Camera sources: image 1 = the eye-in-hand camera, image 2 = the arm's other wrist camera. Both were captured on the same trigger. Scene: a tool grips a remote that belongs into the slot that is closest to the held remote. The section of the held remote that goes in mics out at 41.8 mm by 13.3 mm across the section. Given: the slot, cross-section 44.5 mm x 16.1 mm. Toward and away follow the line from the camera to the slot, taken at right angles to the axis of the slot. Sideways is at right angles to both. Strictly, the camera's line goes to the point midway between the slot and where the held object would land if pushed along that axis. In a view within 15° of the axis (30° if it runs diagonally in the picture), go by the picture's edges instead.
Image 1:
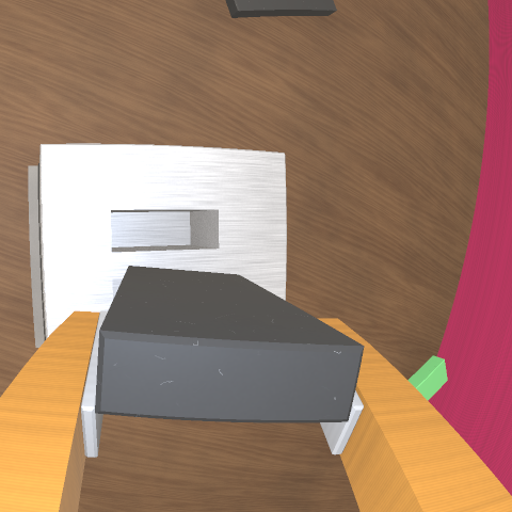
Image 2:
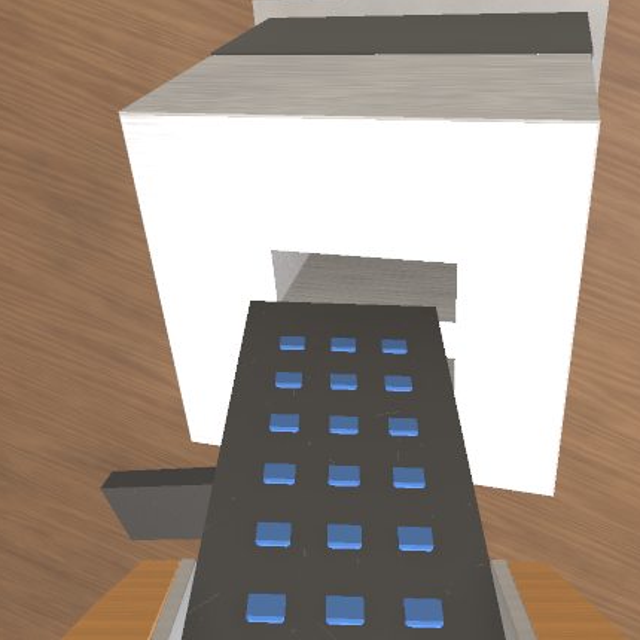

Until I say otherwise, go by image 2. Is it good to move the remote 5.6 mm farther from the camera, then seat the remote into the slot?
Not yet. That move goes the wrong way. Swing the remote's rear end 14 degrees left and 6 degrees farther from the camera, pivoting on its tip. Turn it 6 degrees counterclockwise, as seen from its rear end. Shift the remote 5.6 mm closer to the camera. Then push it straight in.
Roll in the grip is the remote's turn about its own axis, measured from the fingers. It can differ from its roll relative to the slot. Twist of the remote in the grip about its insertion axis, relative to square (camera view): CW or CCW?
CW
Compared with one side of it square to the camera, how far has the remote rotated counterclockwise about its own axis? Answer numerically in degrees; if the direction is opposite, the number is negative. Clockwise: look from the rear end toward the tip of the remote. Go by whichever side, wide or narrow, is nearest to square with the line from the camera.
-2
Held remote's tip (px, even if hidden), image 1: (182, 287)
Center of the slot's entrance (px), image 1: (168, 296)
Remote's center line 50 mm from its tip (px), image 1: (198, 315)
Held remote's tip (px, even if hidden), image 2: (341, 325)
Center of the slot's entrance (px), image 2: (362, 286)
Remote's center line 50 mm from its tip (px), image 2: (342, 491)
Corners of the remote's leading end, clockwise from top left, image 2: (254, 301), (430, 307), (425, 348), (255, 343)
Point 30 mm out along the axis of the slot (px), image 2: (328, 361)
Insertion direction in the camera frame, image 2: [0.27, -0.50, 0.82]
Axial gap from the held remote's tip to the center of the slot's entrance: 10.2 mm
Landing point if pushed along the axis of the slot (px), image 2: (352, 302)
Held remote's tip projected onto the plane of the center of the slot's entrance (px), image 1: (174, 283)
